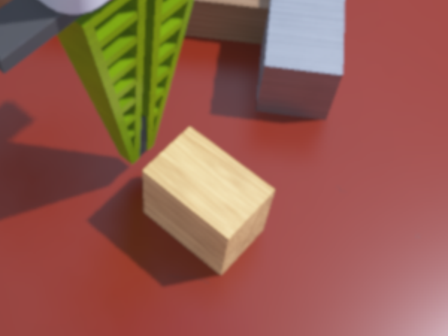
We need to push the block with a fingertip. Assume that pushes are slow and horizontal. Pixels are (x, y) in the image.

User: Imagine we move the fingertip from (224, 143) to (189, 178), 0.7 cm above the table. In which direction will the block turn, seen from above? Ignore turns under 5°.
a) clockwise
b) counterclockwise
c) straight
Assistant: b
